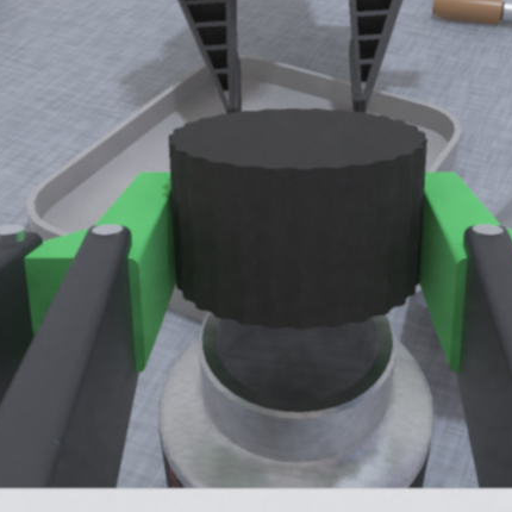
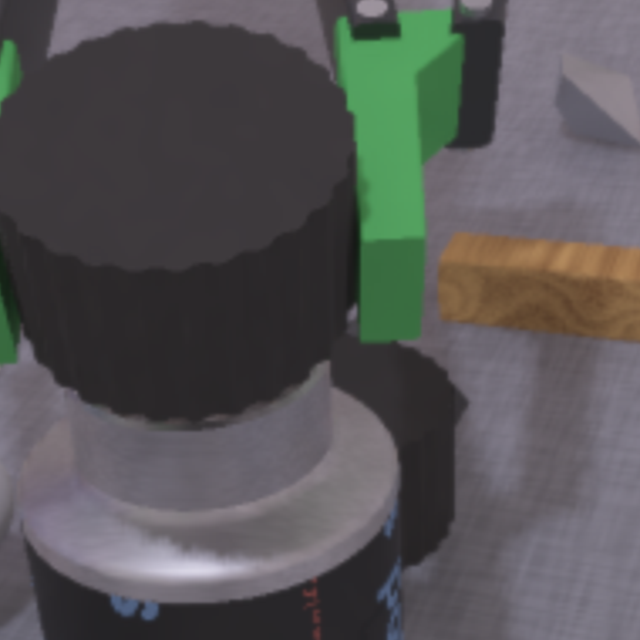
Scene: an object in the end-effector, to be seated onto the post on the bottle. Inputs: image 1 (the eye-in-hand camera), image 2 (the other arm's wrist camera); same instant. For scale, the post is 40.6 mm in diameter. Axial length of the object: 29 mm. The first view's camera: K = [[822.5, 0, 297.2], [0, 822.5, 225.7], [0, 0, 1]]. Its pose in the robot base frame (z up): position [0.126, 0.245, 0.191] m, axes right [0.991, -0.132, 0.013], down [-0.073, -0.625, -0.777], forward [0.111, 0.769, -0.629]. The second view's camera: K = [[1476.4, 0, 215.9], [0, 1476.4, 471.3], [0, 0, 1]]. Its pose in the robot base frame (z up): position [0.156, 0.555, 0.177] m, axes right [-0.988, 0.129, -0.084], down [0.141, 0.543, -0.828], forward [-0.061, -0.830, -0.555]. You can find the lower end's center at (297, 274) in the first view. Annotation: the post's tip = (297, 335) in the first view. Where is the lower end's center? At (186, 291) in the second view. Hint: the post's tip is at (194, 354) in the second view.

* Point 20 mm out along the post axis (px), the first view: (298, 262)
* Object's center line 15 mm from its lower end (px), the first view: (297, 202)
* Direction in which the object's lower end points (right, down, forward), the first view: [0.00, 0.94, 0.34]
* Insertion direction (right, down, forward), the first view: [-0.01, 0.78, 0.63]
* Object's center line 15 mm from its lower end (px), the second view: (177, 214)
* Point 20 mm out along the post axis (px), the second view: (181, 232)
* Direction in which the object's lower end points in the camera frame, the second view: [0.07, 0.60, 0.80]
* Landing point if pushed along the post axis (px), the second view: (195, 369)
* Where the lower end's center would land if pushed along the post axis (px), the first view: (296, 320)
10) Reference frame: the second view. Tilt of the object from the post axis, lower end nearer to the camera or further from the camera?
Further
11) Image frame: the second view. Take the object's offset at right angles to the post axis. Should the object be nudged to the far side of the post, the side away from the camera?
Yes
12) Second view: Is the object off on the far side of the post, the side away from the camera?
No
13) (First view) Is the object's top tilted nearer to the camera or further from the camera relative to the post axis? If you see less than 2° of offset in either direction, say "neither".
Further
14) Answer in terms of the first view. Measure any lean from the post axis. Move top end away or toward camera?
toward
